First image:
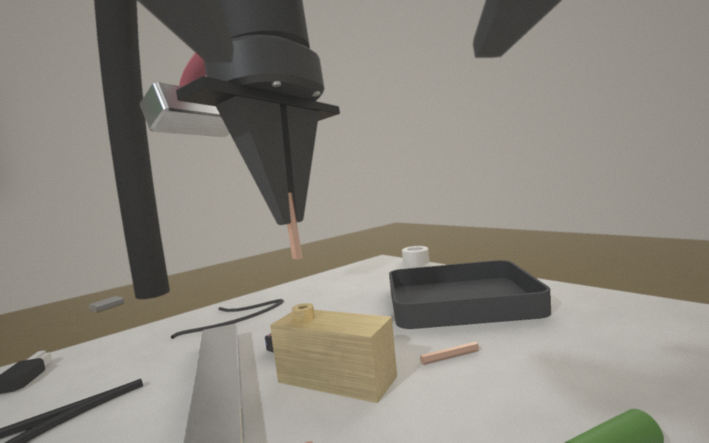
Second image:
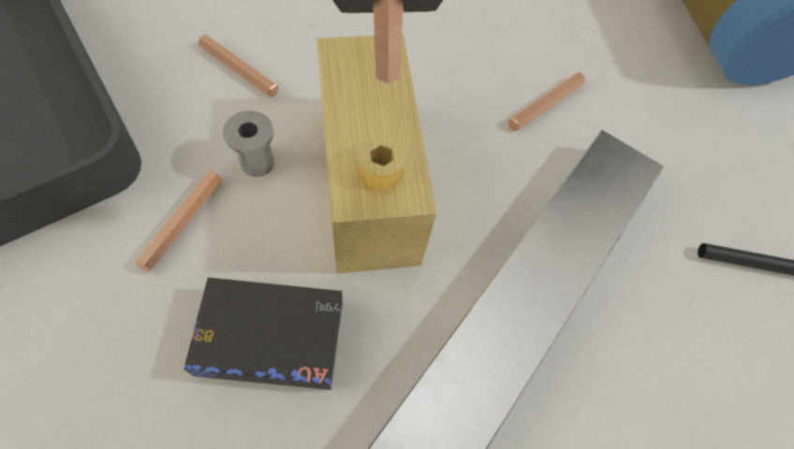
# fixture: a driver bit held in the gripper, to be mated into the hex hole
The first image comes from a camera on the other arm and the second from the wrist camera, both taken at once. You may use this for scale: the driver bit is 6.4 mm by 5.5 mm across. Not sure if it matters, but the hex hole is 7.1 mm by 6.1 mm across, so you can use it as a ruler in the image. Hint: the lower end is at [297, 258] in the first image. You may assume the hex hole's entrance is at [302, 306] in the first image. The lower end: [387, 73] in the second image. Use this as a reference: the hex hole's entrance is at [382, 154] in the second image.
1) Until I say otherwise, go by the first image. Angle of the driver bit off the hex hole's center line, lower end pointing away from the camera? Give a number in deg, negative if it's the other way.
-6
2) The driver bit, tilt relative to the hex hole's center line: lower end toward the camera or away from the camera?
Toward
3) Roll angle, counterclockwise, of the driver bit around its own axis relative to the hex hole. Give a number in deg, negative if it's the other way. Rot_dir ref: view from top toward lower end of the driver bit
-5
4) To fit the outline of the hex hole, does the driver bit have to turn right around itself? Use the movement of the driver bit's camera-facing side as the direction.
Yes
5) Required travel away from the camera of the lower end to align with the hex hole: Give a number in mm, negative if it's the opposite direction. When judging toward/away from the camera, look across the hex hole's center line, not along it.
0.5
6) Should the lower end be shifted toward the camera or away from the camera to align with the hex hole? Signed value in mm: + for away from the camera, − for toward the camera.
0.5
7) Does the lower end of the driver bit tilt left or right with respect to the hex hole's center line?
Right
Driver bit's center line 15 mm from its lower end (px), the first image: [293, 234]
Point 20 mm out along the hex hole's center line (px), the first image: [298, 275]
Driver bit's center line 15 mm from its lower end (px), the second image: [388, 26]
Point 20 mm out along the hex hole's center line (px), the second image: [385, 108]
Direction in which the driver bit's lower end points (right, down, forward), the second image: [0.00, 0.35, 0.93]
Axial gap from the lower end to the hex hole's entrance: 31.1 mm
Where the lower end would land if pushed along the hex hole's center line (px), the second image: [381, 152]
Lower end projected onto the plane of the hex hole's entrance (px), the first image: [303, 306]
